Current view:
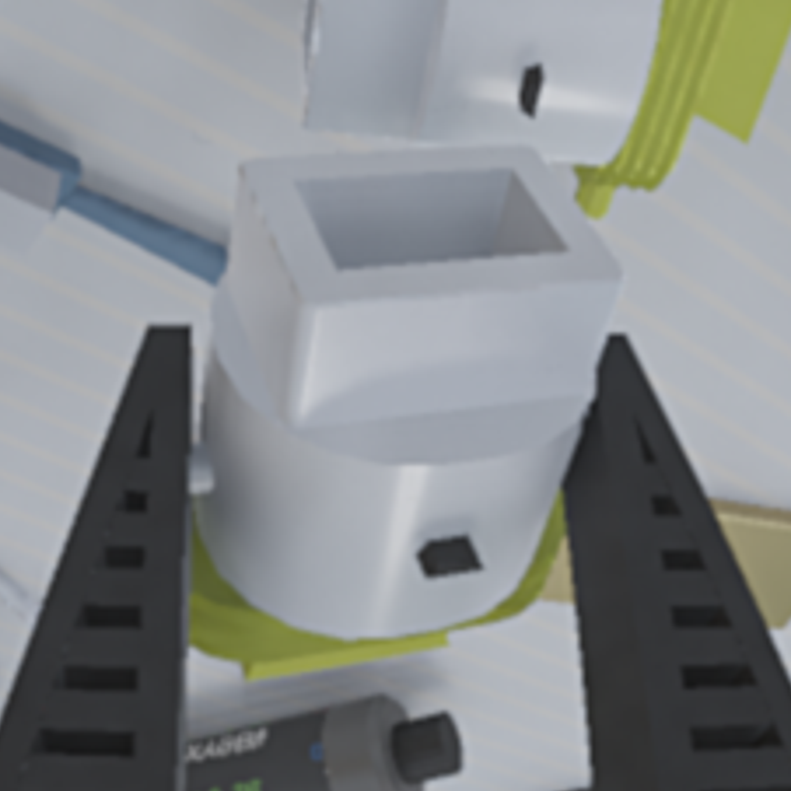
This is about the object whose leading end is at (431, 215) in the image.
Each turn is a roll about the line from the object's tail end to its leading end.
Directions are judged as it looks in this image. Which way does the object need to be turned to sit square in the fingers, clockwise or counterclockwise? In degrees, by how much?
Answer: Clockwise, 15°

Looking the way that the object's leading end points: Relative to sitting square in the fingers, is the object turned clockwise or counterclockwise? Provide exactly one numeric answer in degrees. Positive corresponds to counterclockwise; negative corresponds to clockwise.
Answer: -15

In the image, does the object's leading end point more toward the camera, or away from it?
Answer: Toward
